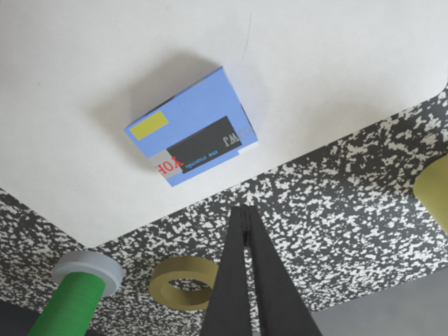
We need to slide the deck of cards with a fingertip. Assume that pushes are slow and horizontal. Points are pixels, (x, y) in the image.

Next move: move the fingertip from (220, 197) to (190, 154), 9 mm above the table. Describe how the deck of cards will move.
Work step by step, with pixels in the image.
In the image, it goes mostly up.
The center of mass is at (194, 133).
The push's line passes left of the center of mass.
Pushing up, left of the center of mass, turns it clockwise.
Answer: It slides, and turns clockwise by about 20° (seen from above).
